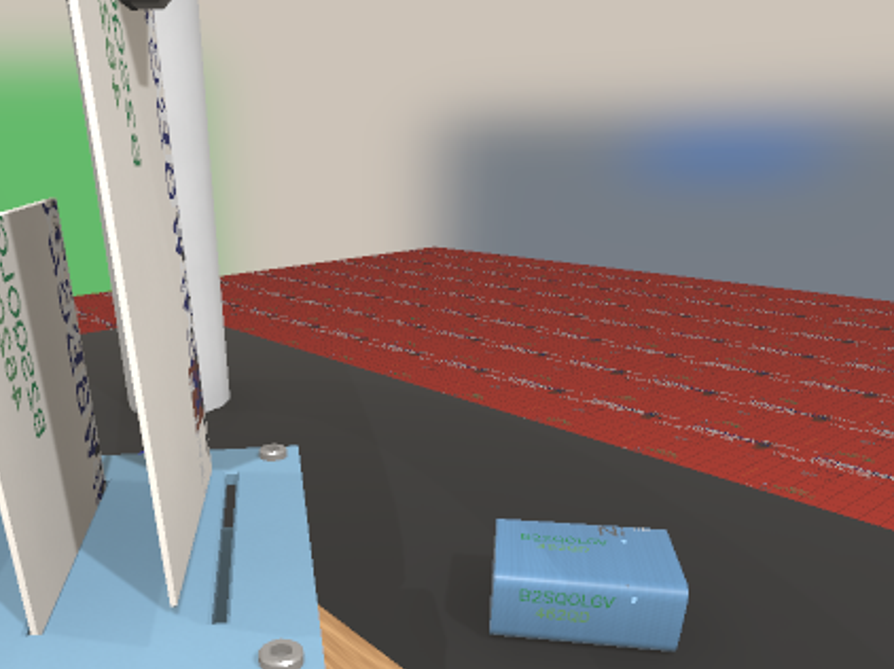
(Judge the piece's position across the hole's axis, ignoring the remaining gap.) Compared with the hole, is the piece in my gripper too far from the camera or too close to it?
It's too far from the camera.
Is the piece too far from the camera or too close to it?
Too far from the camera, by 2.2 mm.
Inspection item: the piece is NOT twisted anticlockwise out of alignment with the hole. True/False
True
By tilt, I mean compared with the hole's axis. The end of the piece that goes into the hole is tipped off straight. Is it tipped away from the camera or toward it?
toward
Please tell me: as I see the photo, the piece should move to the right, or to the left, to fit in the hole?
To the right
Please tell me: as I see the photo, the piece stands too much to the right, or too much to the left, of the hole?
Too much to the left
